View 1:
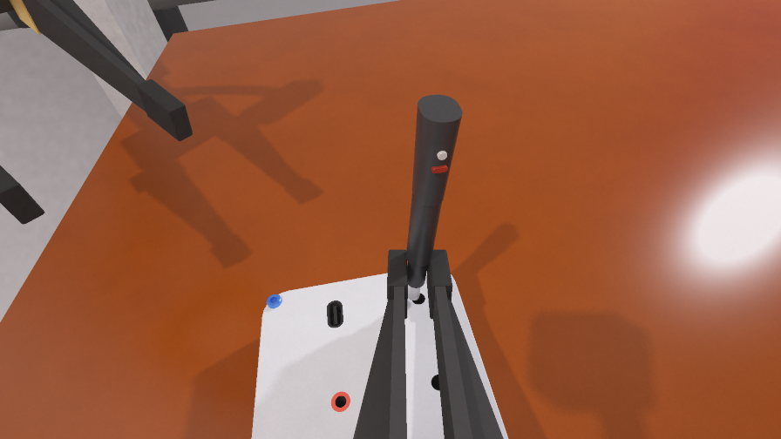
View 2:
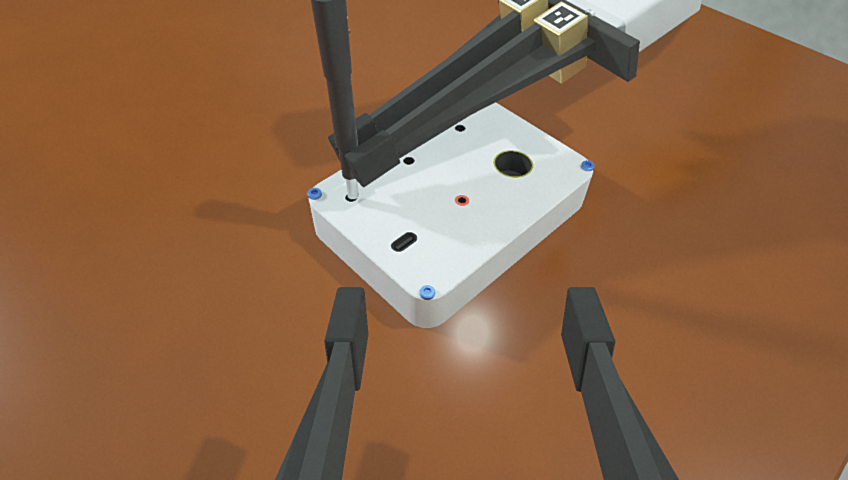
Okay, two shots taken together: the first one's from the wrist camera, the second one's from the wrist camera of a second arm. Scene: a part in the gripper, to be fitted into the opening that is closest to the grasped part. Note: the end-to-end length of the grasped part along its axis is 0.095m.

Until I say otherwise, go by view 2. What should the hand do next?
Tilt the part's upper end 7 degrees nearer to the camera, pivoting on its tip. Shift the part 1.1 mm to the left and 1.9 mm further from the camera. Then slide it straight in.
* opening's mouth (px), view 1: [418, 298]
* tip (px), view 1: [413, 295]
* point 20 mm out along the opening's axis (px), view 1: [417, 272]
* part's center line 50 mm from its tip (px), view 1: [423, 221]
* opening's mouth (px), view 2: [351, 197]
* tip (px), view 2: [353, 195]
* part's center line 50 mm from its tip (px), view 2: [341, 103]
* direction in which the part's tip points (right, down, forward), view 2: [0.01, 0.71, 0.70]
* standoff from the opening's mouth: 2.9 mm
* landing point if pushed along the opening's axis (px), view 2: [353, 199]
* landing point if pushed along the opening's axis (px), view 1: [413, 299]
